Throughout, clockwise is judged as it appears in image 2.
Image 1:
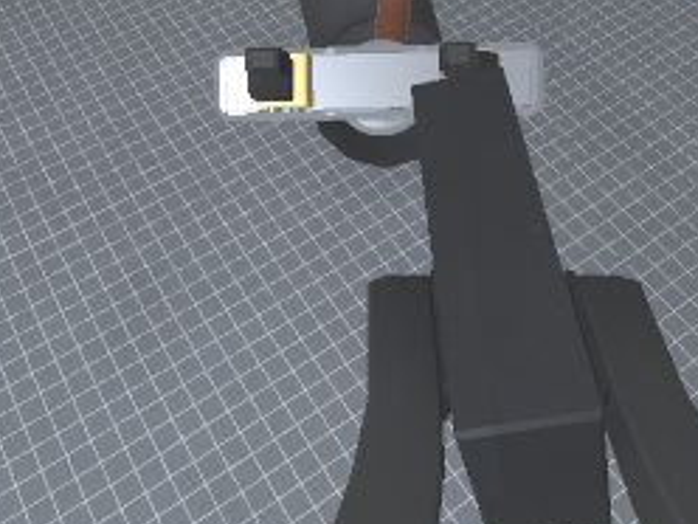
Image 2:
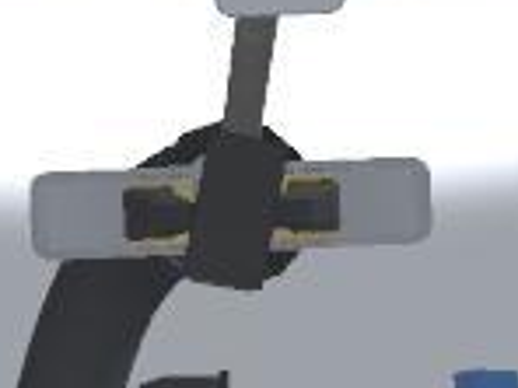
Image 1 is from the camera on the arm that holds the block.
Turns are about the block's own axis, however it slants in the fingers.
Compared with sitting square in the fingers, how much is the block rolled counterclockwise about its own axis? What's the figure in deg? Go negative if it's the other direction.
-14
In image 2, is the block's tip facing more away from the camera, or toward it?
Toward
